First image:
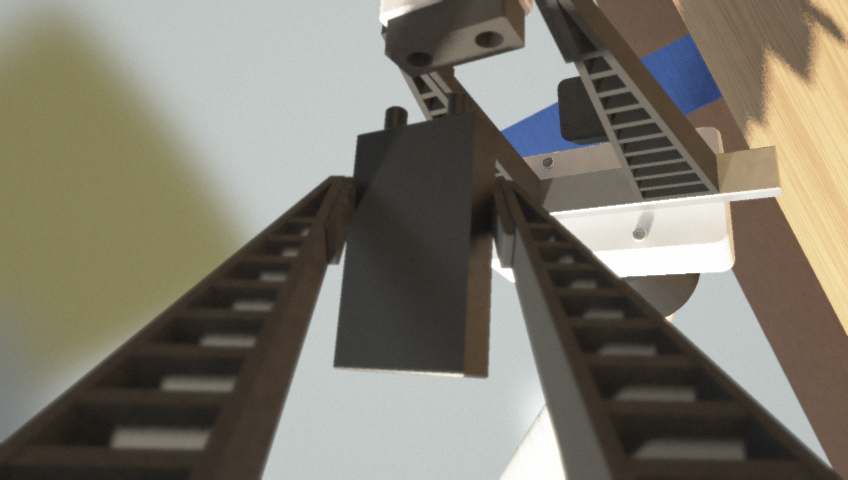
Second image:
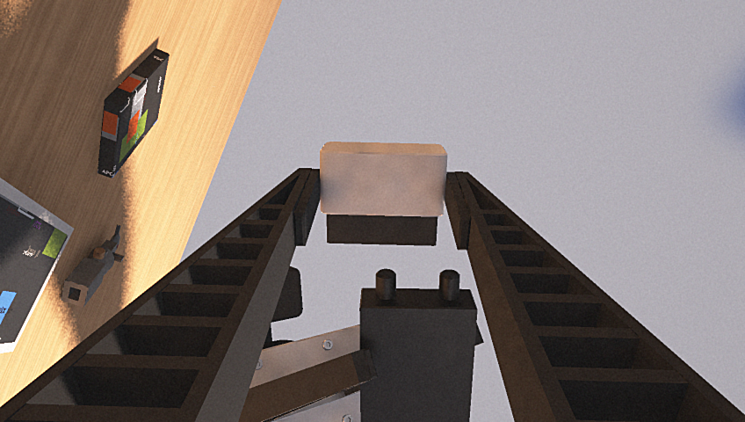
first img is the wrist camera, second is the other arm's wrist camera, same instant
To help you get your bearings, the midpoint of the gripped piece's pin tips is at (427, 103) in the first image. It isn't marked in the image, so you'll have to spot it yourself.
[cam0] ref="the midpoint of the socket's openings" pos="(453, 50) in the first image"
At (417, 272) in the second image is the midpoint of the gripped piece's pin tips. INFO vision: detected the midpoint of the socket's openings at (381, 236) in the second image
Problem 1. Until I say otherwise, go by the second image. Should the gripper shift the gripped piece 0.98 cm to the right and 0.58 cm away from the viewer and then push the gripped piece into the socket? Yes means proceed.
No. That move goes the wrong way. Move the gripped piece 0.98 cm to the left and 0.58 cm away from the viewer. Then slide it straight in.
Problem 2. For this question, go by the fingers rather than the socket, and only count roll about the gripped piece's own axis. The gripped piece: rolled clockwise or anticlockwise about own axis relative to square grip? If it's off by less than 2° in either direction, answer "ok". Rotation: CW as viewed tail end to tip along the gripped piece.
anticlockwise
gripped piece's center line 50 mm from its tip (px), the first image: (411, 326)
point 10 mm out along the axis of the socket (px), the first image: (451, 92)
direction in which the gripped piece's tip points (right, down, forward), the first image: [0.06, -0.96, 0.26]
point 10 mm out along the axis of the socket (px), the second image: (380, 271)
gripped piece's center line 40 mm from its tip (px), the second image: (414, 401)
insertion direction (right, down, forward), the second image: [0.02, -0.96, -0.28]
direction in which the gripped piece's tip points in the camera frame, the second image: [0.00, -0.95, -0.30]
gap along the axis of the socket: 0.72 cm
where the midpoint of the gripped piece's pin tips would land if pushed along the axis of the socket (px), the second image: (419, 246)
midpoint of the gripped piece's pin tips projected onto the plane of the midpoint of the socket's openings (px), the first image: (428, 74)
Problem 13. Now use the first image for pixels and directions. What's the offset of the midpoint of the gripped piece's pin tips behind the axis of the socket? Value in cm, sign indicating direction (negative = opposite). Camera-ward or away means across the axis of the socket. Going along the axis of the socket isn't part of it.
1.02
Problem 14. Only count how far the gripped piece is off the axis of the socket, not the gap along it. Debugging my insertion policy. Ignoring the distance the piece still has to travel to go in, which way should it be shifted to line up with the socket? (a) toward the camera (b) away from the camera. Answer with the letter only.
a
